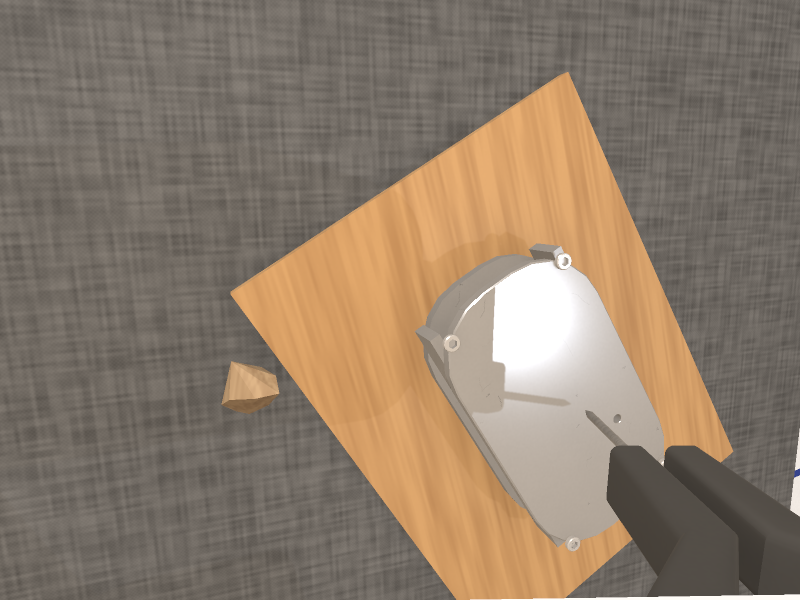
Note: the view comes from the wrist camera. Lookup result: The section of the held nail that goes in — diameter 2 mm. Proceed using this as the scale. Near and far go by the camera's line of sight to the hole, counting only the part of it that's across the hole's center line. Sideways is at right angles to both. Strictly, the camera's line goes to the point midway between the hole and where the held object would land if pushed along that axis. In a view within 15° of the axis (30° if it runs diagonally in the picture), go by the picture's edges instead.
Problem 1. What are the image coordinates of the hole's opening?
(617, 418)

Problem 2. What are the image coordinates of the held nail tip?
(585, 410)

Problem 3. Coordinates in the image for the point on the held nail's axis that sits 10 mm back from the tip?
(601, 425)

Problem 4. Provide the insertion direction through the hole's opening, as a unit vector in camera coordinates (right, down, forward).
[-0.30, -0.16, 0.94]

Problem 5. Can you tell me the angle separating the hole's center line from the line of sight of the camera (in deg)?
45.3

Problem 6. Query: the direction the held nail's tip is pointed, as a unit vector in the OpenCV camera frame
[-0.04, -0.17, 0.98]

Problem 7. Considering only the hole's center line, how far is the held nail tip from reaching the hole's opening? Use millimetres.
3.8 mm

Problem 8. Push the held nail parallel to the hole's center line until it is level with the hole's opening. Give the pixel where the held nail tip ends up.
(576, 405)

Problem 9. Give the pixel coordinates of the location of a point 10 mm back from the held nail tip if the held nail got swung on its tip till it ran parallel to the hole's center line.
(611, 425)

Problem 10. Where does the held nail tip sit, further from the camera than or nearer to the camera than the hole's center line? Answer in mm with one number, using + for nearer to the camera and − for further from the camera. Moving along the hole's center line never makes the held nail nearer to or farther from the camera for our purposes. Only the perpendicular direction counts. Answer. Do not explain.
14.7

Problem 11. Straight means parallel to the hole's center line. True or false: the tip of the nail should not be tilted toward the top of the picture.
True

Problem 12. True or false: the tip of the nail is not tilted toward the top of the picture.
False

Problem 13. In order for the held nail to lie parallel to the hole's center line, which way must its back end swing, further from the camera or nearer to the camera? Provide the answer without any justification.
Further

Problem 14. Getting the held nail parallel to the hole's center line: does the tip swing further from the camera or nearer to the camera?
Nearer
